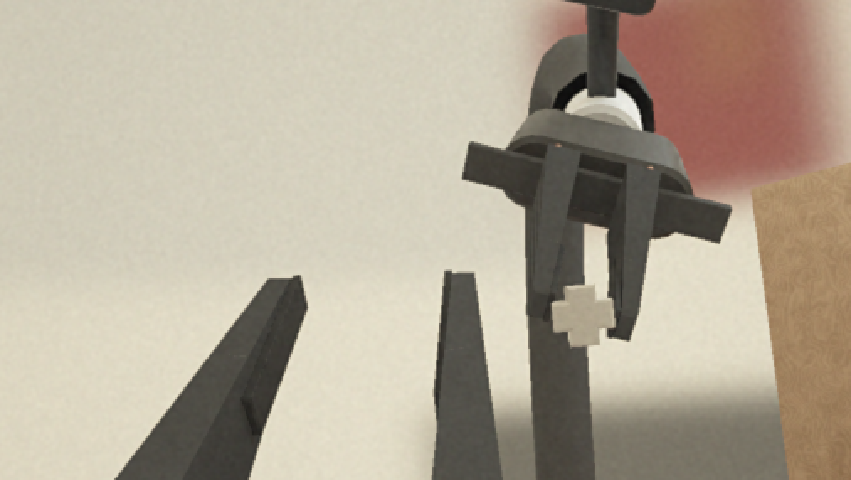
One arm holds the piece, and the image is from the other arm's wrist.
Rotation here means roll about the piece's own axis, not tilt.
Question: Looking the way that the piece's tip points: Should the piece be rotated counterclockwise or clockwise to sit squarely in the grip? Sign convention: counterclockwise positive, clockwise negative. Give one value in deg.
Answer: +19
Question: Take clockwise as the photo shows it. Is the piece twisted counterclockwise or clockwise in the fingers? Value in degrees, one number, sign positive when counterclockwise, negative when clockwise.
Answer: +19
